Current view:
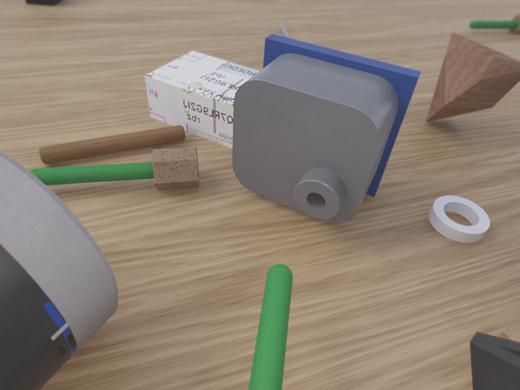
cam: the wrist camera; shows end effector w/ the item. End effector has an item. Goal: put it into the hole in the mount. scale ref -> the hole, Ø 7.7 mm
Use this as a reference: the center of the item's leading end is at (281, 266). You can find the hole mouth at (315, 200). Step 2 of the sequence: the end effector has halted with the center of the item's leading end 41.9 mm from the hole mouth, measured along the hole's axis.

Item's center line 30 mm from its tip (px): (267, 370)
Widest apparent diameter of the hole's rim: 20 px
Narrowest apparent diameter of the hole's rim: 15 px
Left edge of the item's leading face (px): (275, 265)
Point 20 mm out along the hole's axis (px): (295, 234)
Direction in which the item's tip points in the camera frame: [0.15, -0.66, 0.73]
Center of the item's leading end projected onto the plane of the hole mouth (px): (329, 186)

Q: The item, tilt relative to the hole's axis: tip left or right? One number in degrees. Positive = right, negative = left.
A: -19

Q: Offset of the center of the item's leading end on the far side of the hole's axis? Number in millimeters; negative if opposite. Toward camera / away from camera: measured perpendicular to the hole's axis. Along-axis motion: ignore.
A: -10

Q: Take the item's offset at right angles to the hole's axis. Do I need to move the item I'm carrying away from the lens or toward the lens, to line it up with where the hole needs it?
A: I need to move it away from the lens.
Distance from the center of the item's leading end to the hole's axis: 10 mm
